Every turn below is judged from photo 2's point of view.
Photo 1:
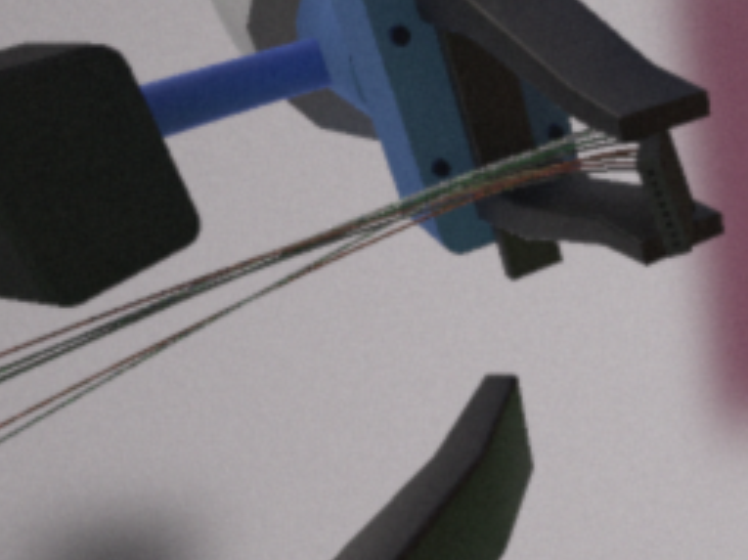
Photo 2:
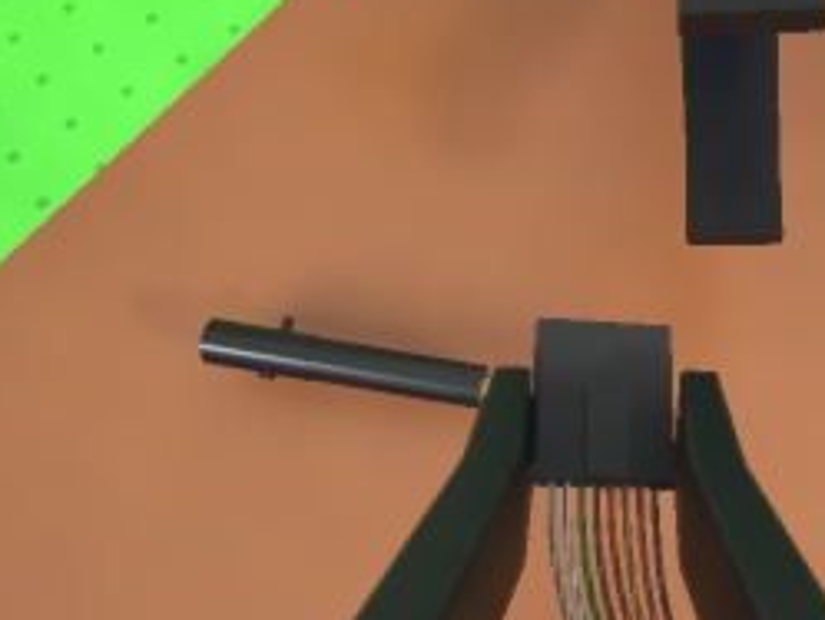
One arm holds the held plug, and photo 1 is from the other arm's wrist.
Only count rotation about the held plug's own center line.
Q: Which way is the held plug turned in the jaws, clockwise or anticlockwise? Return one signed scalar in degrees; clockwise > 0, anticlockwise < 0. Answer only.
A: 10
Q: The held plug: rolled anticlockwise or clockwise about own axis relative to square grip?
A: Clockwise
